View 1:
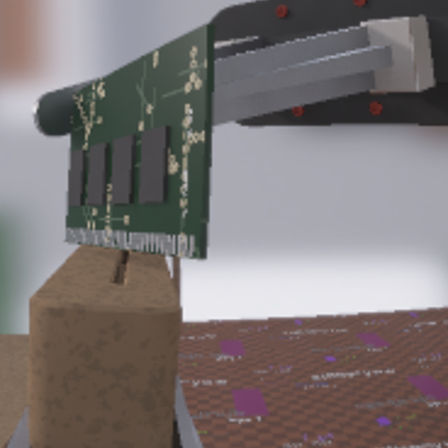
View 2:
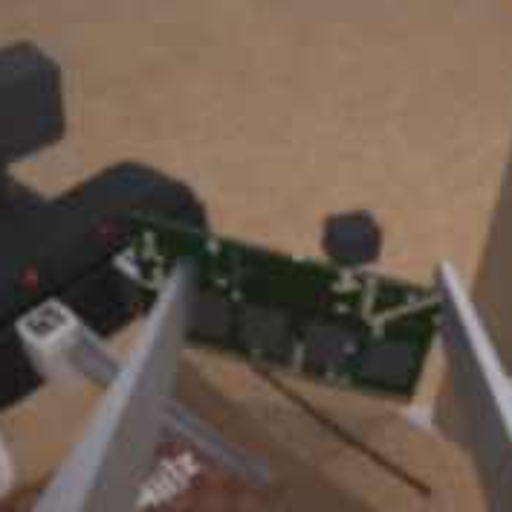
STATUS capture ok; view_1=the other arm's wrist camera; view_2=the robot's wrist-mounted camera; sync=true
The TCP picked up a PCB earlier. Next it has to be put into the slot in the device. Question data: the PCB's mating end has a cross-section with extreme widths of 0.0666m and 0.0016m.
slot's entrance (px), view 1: (123, 259)
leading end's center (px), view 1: (119, 249)
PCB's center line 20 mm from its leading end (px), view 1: (123, 160)
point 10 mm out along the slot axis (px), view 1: (125, 219)
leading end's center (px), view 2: (275, 370)
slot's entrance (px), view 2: (316, 413)
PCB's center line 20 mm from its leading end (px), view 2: (278, 321)
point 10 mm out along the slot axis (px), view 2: (316, 390)
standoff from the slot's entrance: 4.1 mm
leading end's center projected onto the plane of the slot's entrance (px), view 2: (276, 380)
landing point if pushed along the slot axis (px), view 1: (118, 267)
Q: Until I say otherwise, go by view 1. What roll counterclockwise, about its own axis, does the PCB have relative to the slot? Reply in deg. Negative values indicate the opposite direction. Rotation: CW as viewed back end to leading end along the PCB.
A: 27
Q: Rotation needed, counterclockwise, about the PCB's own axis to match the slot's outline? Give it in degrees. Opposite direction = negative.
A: -27
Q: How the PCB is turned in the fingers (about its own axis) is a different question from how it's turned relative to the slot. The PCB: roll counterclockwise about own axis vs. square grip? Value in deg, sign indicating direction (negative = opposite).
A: -14
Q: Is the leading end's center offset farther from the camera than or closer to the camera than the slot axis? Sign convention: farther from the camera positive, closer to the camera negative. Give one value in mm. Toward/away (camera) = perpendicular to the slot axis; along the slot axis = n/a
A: -13.6
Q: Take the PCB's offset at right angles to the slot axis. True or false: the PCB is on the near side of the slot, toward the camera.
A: True
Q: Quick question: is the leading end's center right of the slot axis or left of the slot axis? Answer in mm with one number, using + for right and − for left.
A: -1.1
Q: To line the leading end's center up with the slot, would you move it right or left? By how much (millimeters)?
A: 1.1 mm right
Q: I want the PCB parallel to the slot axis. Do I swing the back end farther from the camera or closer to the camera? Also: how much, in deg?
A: 5 degrees closer
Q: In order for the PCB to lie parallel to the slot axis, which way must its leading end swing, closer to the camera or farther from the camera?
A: farther
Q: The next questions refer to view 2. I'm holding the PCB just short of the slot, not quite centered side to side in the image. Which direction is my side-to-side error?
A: Leftward.
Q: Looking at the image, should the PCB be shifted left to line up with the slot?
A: No
